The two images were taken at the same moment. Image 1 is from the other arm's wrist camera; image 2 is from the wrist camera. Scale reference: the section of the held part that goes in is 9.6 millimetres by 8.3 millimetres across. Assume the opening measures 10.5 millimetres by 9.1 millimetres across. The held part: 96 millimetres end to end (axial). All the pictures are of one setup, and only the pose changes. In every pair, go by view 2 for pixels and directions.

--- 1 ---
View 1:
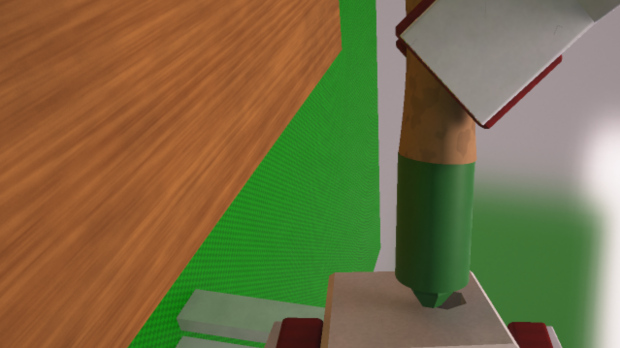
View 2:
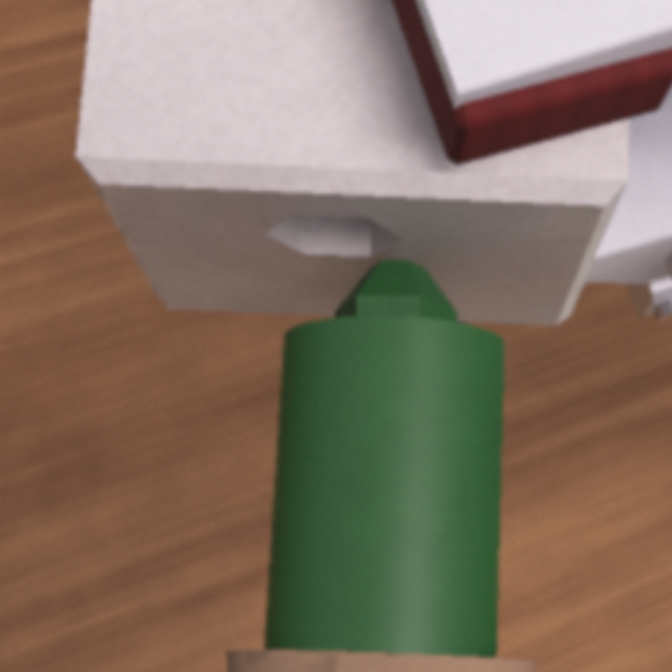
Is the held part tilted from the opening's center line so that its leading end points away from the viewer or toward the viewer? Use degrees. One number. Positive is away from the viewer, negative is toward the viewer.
0
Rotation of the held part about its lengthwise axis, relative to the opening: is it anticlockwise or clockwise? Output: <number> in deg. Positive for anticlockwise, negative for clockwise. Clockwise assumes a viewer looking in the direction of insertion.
7
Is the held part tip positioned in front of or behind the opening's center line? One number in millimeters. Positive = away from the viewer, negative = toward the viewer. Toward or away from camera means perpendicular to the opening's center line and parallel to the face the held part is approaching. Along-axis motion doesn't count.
3.1
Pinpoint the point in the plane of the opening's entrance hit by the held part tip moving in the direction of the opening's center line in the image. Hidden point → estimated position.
[398, 252]
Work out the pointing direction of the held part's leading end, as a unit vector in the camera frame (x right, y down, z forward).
[0.04, -0.97, 0.24]

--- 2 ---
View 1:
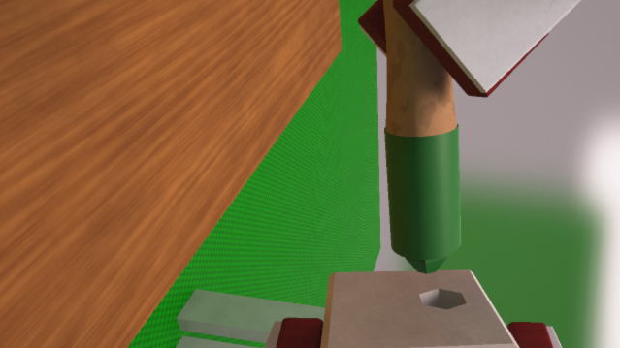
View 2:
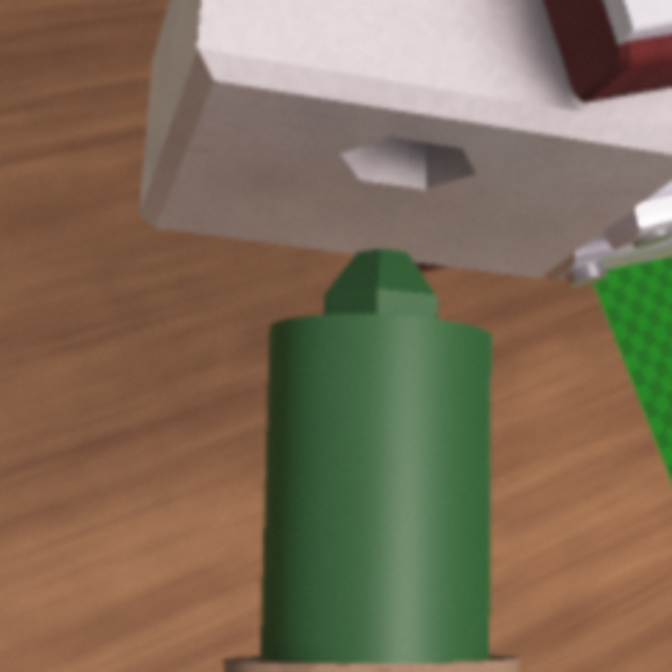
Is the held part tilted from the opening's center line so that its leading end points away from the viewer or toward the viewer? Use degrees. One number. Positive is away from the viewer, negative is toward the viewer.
-5
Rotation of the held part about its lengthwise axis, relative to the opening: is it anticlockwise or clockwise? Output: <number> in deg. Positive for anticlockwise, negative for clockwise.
-10
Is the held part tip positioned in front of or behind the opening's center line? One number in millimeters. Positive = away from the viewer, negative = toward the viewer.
3.0
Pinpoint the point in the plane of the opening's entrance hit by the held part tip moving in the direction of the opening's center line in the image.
[386, 177]
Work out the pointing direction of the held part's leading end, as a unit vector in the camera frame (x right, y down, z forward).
[0.01, -0.99, 0.14]

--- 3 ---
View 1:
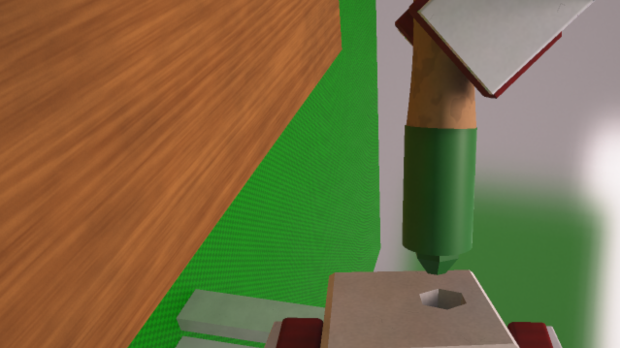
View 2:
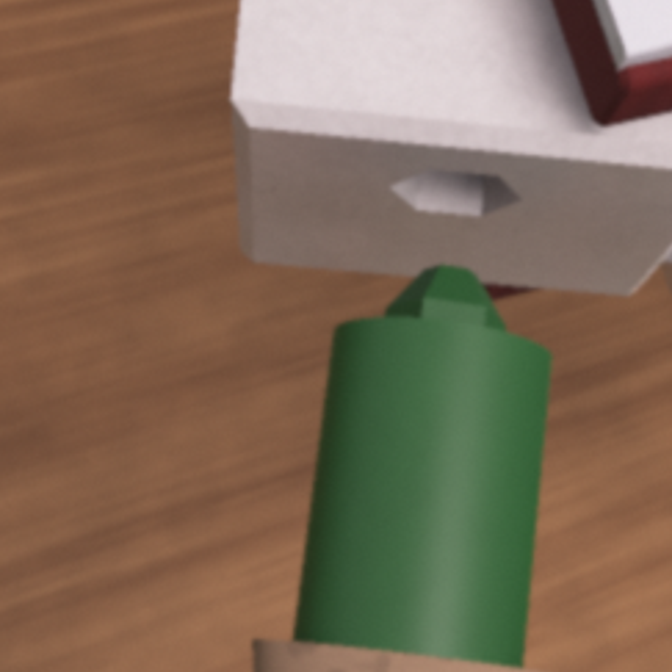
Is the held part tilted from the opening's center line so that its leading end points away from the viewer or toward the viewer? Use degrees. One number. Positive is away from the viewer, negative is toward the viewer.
0
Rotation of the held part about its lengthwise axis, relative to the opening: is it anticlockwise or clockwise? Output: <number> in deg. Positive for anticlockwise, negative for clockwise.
-2
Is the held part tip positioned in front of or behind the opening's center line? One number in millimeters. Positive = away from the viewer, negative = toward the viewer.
1.7
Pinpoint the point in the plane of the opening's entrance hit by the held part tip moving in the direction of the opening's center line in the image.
[455, 200]
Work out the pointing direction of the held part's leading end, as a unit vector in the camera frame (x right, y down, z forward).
[0.11, -0.96, 0.25]

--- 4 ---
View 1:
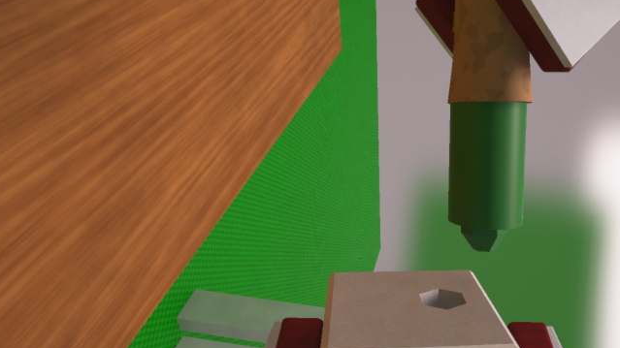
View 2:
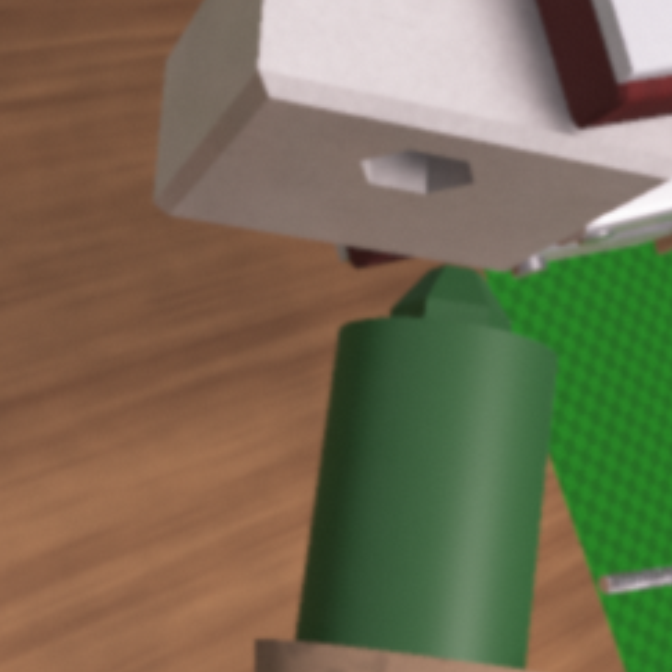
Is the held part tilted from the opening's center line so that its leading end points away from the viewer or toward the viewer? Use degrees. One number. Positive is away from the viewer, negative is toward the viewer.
1
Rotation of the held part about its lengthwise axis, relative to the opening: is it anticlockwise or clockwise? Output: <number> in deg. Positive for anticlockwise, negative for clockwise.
17
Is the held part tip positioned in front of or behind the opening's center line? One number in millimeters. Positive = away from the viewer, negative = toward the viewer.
-7.2
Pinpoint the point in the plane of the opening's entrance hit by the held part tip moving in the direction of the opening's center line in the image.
[462, 143]
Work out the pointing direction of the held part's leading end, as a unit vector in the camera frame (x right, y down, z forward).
[0.12, -0.96, 0.24]
